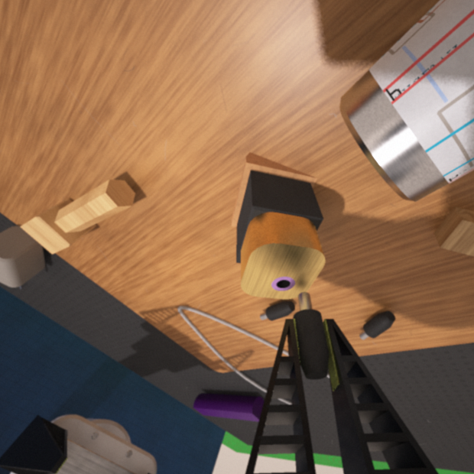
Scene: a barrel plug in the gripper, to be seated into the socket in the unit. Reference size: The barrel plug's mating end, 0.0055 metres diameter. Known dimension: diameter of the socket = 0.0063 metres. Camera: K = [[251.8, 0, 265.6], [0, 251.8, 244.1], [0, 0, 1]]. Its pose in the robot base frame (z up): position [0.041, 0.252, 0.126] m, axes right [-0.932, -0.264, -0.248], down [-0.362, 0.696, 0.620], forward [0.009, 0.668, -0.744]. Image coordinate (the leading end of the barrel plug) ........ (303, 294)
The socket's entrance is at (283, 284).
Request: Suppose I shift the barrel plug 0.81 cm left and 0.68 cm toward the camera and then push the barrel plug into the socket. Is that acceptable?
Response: No. Tilt the barrel plug's tail end 2° right, pivoting on its tip. Then make that move, and push it straight in.
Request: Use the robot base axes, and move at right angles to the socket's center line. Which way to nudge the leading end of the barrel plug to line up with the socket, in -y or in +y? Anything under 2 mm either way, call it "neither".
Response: -y
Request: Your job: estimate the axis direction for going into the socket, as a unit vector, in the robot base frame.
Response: [0.33, 0.00, -0.95]
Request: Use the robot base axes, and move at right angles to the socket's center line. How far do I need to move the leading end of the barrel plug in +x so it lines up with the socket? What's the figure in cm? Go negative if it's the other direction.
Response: 0.97
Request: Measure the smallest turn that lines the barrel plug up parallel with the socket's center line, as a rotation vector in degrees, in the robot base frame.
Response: [1, -2, 0]
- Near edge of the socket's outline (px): (282, 279)
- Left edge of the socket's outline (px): (276, 285)
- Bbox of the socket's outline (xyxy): [276, 279, 290, 288]
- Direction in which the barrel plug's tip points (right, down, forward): [-0.02, -0.71, 0.71]
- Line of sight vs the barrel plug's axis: 57°
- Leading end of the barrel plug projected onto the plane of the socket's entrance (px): (302, 289)
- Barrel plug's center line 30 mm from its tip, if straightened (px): (318, 363)
